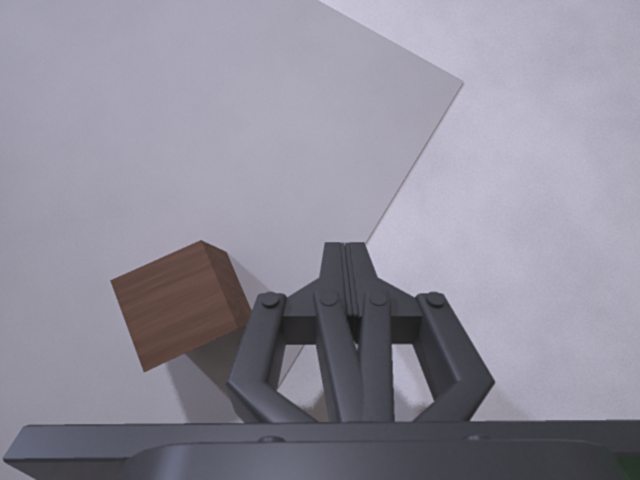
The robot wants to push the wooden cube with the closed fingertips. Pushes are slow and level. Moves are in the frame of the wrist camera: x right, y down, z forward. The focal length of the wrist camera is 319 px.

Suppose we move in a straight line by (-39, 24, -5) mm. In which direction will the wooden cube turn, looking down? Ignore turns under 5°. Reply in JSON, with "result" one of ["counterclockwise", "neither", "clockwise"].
{"result": "clockwise"}
